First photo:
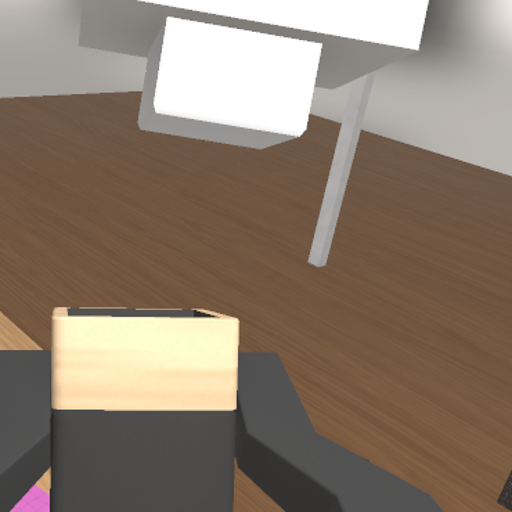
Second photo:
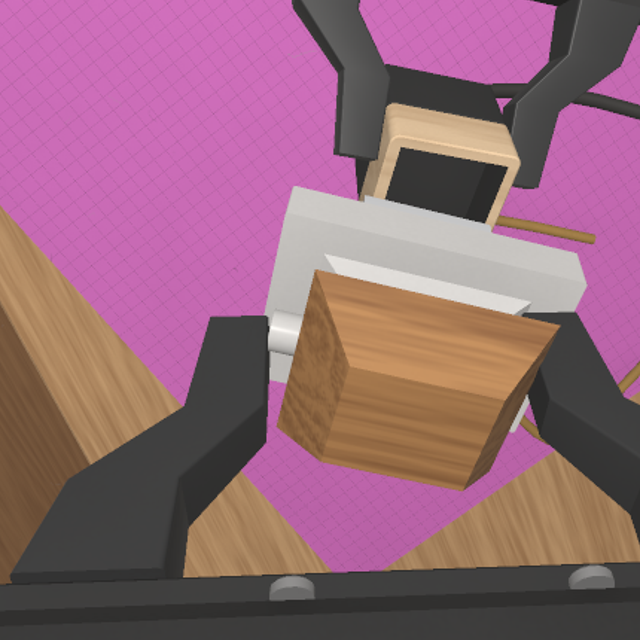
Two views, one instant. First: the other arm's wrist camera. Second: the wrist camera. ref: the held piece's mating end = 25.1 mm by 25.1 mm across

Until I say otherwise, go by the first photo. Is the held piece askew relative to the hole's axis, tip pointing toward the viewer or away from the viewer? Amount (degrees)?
away, 3°

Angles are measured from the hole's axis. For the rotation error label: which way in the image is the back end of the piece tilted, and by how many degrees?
Right, 8°

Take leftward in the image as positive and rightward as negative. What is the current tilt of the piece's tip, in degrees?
8°

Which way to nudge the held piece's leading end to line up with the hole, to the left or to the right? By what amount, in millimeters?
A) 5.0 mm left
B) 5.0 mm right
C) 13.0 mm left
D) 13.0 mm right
C

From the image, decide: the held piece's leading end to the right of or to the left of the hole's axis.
right

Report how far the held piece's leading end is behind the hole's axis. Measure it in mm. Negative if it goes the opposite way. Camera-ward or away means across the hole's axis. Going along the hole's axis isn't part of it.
-4.2

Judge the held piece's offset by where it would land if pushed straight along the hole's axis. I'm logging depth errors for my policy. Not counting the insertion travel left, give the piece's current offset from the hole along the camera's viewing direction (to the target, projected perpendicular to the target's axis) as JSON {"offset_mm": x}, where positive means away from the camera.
{"offset_mm": -4.2}

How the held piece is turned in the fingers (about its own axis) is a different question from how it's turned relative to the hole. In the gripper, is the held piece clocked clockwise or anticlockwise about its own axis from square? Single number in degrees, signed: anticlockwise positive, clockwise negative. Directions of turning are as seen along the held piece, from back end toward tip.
-12
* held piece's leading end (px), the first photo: [213, 132]
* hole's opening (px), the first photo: [137, 312]
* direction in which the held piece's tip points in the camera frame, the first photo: [-0.15, 0.98, 0.15]
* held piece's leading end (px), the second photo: [410, 259]
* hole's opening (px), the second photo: [438, 203]
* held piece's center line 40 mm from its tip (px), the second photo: [409, 393]
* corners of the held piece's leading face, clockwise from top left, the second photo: [367, 195], [485, 223], [449, 317], [340, 292]
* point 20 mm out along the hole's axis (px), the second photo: [450, 254]
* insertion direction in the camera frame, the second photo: [-0.05, -0.65, 0.76]
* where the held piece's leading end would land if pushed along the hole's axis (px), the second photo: [396, 173]
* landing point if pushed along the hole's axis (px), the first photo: [208, 315]

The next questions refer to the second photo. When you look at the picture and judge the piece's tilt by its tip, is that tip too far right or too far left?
The tip is too far right.
